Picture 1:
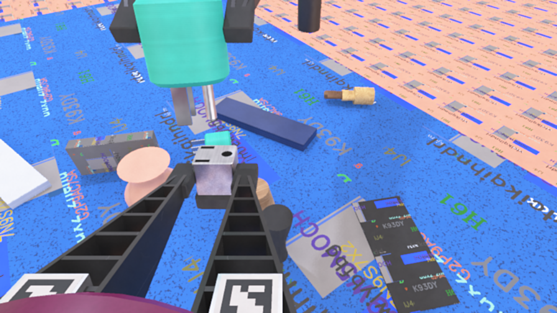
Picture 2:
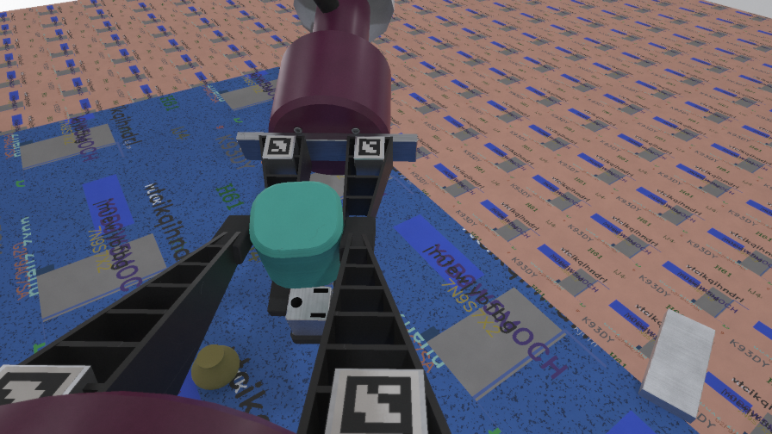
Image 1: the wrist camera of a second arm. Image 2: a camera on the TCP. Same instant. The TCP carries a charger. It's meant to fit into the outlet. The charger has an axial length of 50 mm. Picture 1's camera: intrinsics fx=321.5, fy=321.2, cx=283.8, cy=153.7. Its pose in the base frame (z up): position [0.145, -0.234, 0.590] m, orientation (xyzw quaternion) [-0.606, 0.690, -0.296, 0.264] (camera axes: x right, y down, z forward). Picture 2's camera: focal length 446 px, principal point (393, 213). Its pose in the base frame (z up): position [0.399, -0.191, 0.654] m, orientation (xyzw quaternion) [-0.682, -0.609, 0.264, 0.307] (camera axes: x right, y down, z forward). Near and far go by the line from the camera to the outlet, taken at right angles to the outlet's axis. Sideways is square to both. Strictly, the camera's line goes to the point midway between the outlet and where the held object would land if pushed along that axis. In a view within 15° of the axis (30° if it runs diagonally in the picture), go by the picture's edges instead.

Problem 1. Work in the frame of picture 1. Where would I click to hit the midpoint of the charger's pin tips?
(199, 119)
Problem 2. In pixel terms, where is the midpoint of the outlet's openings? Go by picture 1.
(215, 153)
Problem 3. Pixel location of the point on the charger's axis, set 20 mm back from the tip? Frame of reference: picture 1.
(191, 75)
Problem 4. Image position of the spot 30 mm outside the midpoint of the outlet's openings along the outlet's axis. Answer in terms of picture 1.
(207, 97)
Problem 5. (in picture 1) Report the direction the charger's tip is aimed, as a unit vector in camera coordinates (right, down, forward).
[0.04, 0.90, 0.44]
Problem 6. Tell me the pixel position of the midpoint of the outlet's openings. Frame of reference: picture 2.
(308, 302)
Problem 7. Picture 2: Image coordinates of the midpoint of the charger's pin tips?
(312, 271)
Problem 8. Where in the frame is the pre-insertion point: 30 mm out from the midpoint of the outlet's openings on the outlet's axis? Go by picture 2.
(298, 272)
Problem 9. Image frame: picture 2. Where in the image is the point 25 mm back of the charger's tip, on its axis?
(305, 247)
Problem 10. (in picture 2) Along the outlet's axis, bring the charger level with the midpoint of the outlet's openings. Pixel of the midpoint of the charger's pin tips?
(318, 293)
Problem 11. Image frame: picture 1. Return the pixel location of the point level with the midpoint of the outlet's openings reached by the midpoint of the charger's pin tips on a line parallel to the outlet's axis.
(205, 159)
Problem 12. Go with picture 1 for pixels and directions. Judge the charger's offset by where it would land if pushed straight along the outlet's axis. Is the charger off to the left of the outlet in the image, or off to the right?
It's off to the left.
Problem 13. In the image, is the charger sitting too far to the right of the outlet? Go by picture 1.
No
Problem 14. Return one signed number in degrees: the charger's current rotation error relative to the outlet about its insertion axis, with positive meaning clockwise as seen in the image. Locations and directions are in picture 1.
-7
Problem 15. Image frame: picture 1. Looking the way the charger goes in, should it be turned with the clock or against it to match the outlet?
With it
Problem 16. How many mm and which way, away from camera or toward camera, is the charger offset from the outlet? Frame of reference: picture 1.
3.6 mm toward the camera.
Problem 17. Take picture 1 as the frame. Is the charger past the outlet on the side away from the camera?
No
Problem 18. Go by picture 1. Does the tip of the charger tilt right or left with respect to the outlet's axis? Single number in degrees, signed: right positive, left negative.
1
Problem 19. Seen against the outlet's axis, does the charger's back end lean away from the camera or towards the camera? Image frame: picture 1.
away
